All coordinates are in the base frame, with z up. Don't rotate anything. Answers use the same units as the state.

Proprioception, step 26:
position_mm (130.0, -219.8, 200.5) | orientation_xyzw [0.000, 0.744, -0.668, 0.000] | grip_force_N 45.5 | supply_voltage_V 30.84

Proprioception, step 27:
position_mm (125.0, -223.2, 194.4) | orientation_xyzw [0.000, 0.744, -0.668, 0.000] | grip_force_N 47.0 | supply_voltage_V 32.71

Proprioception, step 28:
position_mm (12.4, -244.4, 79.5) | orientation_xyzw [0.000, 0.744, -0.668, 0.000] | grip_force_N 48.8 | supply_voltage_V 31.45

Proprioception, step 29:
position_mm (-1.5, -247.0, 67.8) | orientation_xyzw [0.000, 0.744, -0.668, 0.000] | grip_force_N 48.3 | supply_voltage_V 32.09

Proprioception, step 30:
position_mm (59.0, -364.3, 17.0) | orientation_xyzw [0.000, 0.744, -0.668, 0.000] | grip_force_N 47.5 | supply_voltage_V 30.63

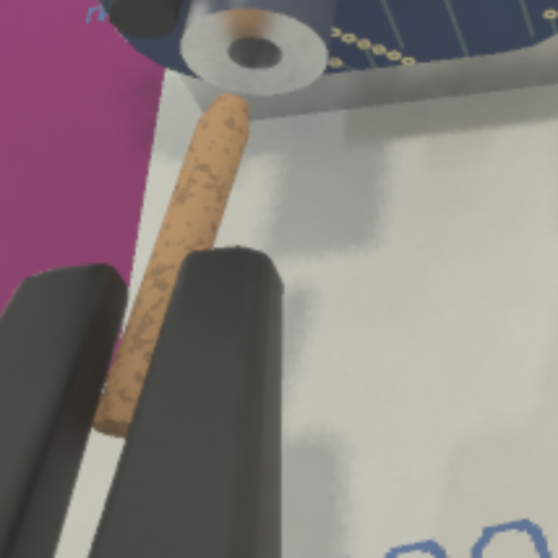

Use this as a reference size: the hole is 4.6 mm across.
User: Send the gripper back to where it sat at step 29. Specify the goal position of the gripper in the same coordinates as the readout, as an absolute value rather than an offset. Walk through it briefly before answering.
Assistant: Now at (59.0, -364.3, 17.0)
Move by (-60.5, 117.3, 50.8)
x: 59.0 - 60.5 = -1.5
y: -364.3 + 117.3 = -247.0
z: 17.0 + 50.8 = 67.8
So: (-1.5, -247.0, 67.8)

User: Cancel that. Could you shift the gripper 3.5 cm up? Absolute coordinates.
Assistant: (59.0, -364.3, 52.0)
